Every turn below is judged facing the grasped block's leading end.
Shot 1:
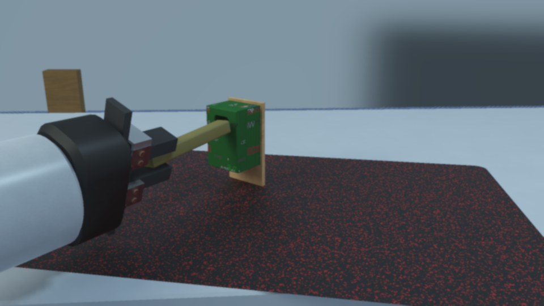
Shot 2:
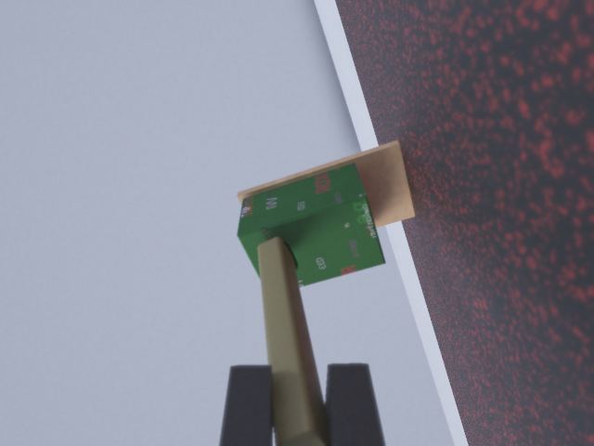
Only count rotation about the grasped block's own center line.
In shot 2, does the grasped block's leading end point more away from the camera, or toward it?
away
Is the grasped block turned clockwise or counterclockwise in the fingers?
clockwise
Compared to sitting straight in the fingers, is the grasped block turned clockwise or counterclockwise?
clockwise
